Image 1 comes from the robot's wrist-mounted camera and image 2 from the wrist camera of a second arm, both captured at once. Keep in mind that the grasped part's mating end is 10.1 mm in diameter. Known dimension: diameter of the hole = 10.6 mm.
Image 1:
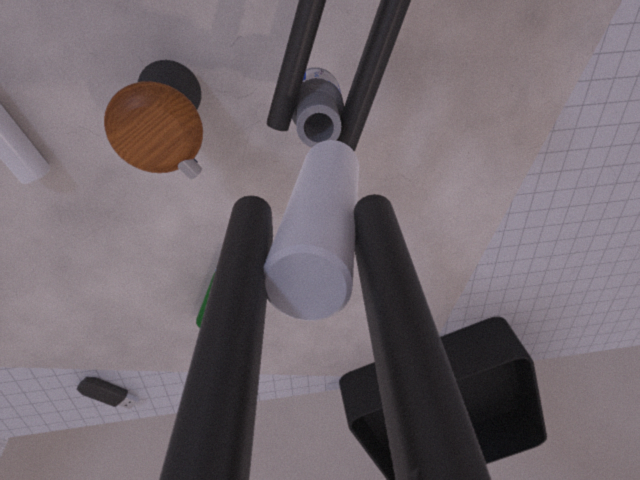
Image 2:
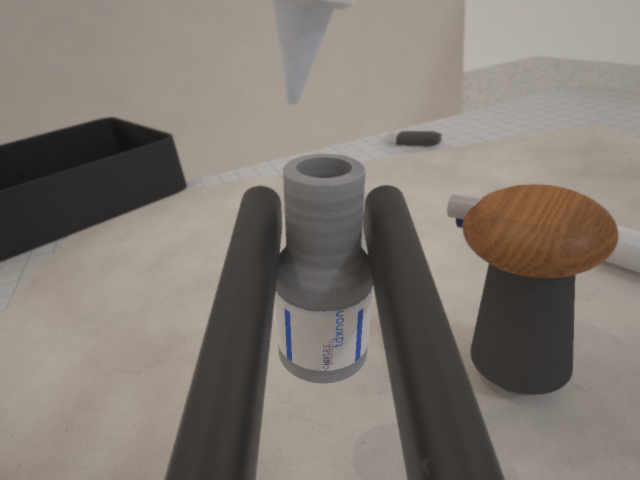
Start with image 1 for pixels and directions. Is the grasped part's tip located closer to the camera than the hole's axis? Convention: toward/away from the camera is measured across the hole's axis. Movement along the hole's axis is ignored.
no
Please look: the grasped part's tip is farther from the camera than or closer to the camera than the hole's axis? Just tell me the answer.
farther
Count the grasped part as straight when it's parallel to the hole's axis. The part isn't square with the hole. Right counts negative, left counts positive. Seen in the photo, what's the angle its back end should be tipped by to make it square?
-7°
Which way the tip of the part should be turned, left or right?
It should be turned to the left.
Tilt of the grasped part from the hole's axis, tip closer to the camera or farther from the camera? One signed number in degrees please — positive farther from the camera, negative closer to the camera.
+5
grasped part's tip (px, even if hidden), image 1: (335, 149)
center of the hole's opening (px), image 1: (318, 127)
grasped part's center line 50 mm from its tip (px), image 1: (320, 216)
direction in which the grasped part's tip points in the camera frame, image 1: [0.11, -0.47, 0.87]
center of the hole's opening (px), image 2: (324, 167)
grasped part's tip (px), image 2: (292, 102)
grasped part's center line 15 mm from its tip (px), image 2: (302, 9)
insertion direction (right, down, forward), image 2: [0.01, 0.87, 0.50]
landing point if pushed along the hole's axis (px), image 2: (293, 163)
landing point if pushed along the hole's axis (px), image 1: (332, 137)
